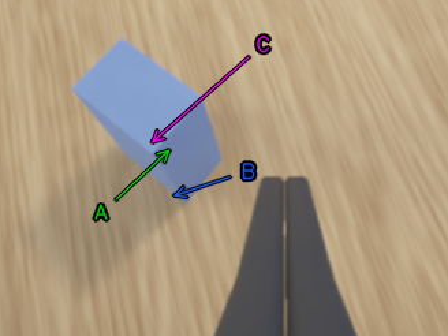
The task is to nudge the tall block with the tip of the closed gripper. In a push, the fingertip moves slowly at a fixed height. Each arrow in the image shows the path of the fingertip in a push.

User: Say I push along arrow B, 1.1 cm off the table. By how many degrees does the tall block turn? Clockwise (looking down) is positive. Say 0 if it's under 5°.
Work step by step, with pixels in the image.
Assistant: The push goes from (229, 176) to (174, 195).
In the image, it goes mostly left.
The center of mass is at (157, 128). Projected to the push's height, it's at (169, 149).
The push's line passes below the center of mass.
Pushing left, below the center of mass, turns it clockwise.
Answer: 24
